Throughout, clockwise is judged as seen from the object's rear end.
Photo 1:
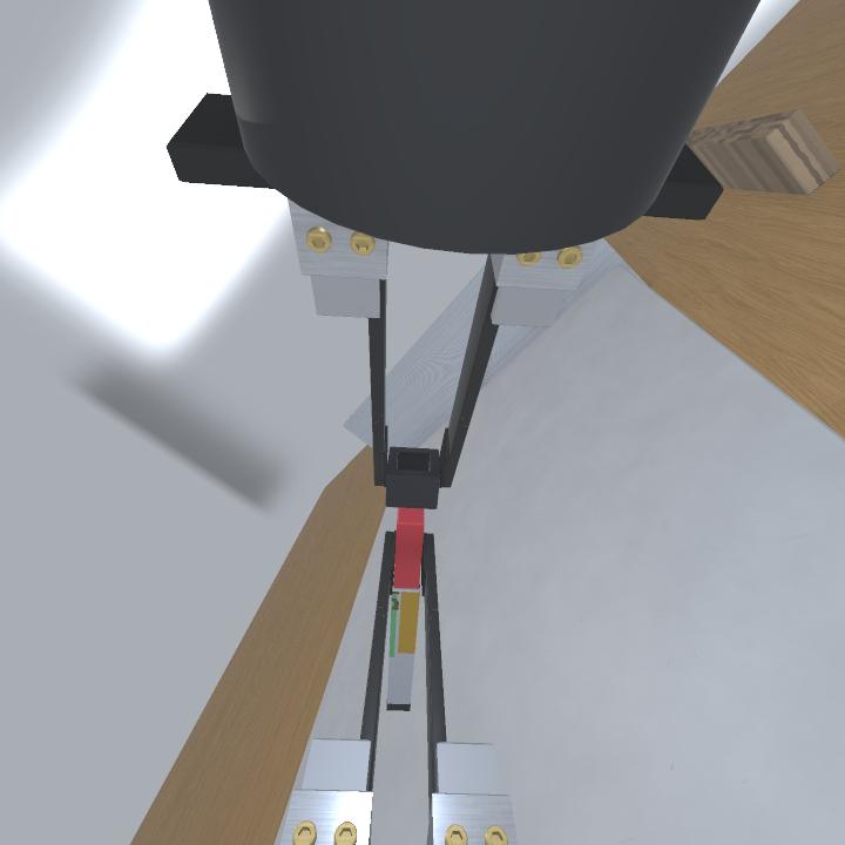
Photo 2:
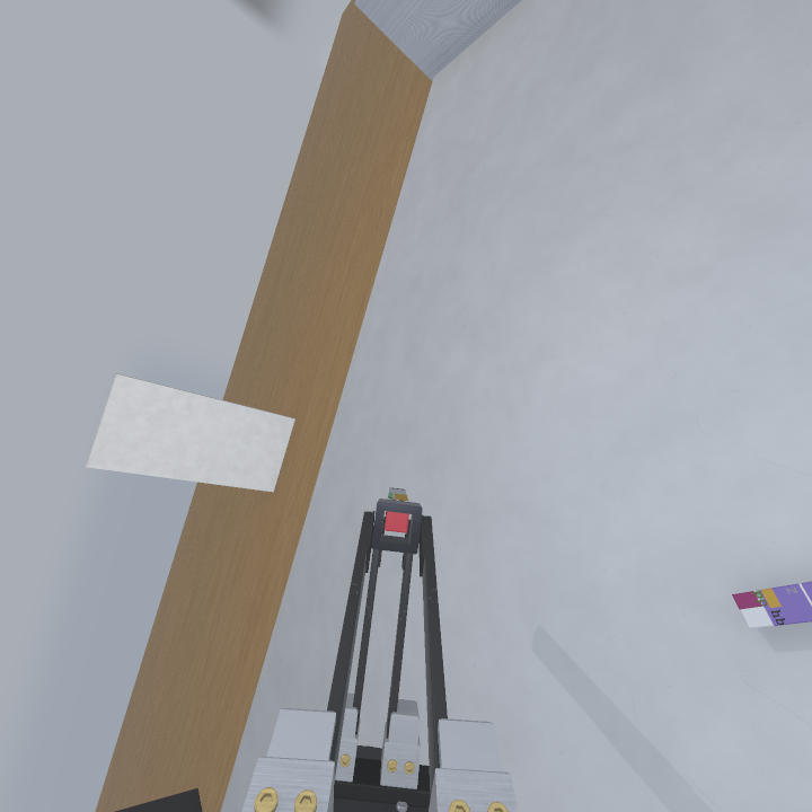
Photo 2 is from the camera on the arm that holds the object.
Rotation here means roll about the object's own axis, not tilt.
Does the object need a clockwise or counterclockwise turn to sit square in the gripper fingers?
counterclockwise

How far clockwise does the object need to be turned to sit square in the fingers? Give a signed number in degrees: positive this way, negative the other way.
-2
